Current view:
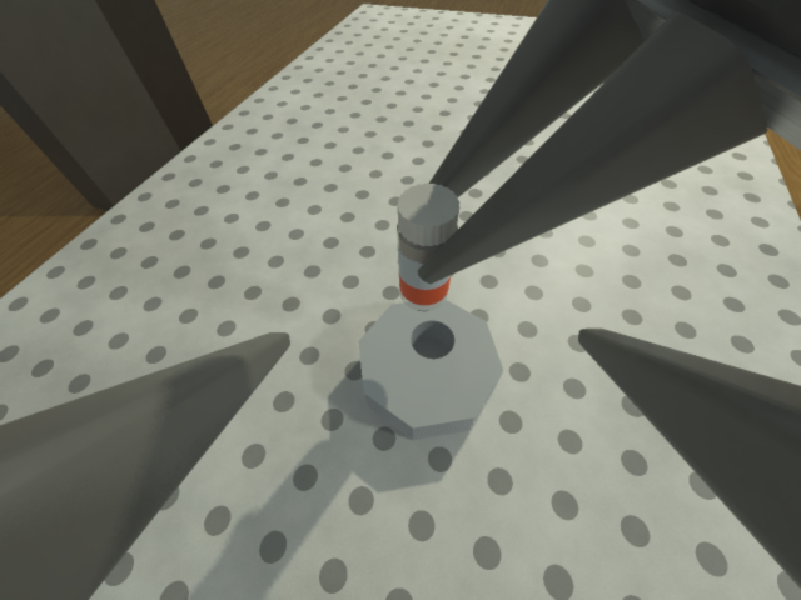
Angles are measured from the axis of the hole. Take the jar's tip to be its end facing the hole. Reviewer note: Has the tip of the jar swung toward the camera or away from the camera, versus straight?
The tip has swung 3° away from the camera.
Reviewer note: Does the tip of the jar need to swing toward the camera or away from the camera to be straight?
The tip needs to swing 3° toward the camera.
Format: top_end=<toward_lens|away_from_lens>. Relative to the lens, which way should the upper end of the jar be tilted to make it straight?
top_end=away_from_lens
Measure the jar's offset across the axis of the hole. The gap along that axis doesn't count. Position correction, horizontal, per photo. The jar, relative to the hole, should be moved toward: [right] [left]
Right
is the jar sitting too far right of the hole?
no
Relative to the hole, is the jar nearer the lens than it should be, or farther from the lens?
Farther
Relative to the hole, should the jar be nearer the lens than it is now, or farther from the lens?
Nearer
